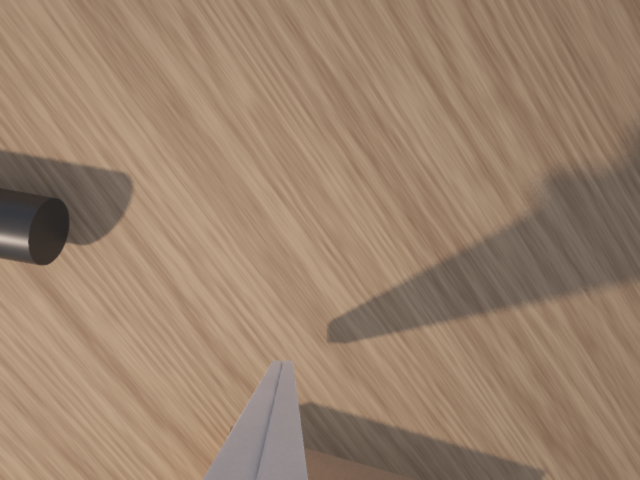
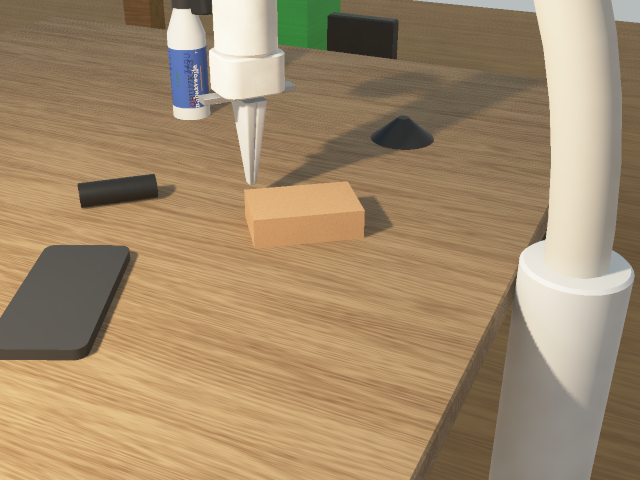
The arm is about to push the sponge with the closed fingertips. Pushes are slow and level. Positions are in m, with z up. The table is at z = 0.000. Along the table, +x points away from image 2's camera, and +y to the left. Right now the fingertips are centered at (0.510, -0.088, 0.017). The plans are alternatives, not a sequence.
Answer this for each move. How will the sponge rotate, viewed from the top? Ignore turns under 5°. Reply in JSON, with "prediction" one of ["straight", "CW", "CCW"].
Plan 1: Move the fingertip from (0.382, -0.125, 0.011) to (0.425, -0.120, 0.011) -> {"prediction": "CW"}
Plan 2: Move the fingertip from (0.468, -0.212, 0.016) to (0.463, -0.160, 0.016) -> {"prediction": "CCW"}
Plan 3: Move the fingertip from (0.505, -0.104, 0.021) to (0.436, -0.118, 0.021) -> {"prediction": "CCW"}
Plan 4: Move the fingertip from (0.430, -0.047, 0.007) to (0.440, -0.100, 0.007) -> {"prediction": "straight"}
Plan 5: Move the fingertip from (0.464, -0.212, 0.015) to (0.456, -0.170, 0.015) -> {"prediction": "straight"}
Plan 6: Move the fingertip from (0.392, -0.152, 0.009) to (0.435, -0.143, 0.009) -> {"prediction": "straight"}
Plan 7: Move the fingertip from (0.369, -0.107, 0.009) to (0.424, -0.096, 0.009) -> {"prediction": "CW"}
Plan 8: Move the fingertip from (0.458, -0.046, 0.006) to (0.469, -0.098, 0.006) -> {"prediction": "CW"}
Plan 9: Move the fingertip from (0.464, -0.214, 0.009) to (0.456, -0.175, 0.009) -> {"prediction": "straight"}
